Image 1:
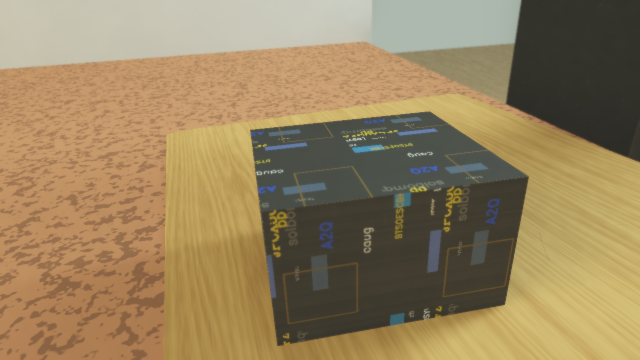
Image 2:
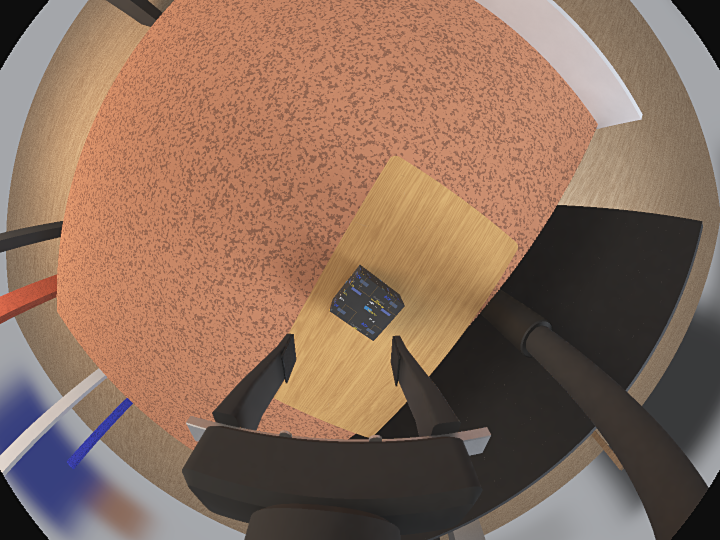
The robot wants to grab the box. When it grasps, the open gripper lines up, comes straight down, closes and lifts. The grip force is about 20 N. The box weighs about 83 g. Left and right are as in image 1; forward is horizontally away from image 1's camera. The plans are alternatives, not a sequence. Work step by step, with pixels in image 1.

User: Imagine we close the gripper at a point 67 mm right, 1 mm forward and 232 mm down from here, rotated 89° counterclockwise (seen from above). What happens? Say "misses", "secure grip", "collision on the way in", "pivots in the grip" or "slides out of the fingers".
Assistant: Open fingertips: [335, 183] and [459, 230]
Their height above the table: 18 mm
Way in: a finger hits the box at [479, 145].
Answer: collision on the way in

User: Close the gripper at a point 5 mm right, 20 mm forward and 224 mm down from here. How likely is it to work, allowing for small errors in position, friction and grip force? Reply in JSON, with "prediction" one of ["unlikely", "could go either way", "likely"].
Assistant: Open fingertips: [198, 201] and [305, 153]
Their height above the table: 27 mm
Way in: clear.
The fingers overlap it by 26 mm from their tips.
They meet a corner or a slope.
That's too steep for friction to hold.
Answer: {"prediction": "unlikely"}
